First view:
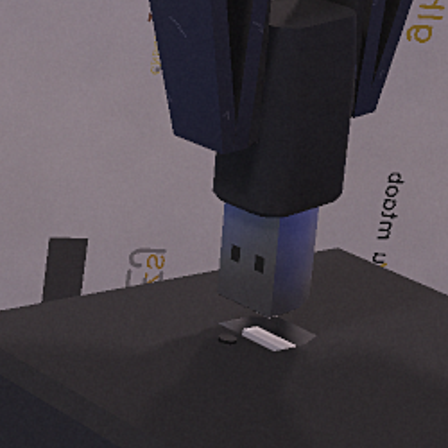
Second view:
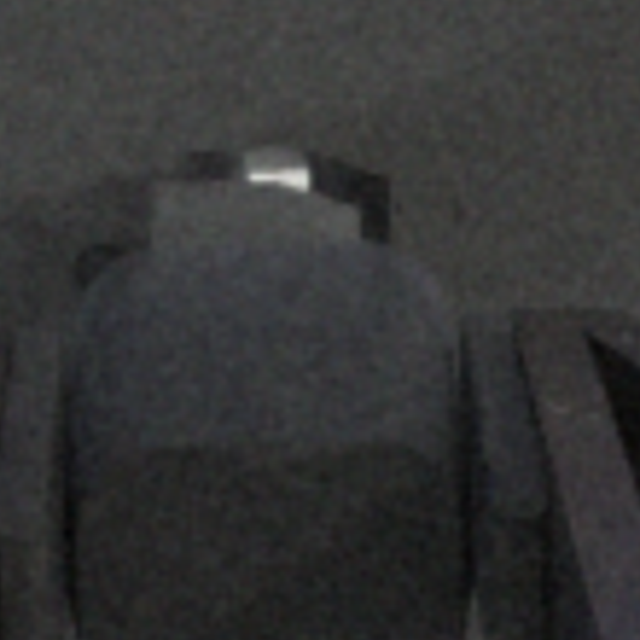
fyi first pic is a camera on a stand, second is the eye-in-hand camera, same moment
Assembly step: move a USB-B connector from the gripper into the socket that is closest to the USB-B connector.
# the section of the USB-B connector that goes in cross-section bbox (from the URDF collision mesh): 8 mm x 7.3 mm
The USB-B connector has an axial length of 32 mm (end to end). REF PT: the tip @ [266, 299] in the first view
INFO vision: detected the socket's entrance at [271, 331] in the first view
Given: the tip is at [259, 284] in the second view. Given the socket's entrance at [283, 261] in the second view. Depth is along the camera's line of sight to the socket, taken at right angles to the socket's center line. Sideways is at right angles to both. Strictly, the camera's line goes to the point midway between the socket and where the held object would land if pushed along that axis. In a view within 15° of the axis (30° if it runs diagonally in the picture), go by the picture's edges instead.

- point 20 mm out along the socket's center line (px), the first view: [301, 156]
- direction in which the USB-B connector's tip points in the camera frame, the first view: [-0.01, 0.89, 0.45]
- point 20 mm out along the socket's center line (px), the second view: [354, 426]
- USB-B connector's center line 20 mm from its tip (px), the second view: [266, 460]
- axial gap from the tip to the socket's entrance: 4 mm
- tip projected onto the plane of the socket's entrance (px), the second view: [248, 255]
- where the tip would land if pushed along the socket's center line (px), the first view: [261, 332]
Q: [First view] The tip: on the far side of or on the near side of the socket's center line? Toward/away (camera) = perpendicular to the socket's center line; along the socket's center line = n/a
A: near side
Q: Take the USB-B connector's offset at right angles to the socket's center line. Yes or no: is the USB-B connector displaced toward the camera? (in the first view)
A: Yes
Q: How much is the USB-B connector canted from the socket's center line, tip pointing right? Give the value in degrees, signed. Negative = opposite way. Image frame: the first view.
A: 4
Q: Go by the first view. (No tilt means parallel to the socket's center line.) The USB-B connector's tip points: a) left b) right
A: b
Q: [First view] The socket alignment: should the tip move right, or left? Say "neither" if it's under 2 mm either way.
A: neither
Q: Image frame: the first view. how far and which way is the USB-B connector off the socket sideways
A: 1 mm left
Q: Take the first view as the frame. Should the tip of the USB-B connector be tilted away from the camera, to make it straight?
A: No
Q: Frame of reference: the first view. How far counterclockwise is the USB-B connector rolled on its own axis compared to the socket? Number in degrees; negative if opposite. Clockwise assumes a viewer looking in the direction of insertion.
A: 1
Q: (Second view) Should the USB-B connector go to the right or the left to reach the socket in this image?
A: The right
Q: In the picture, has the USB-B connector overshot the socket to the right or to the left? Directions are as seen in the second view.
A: It has overshot to the left.
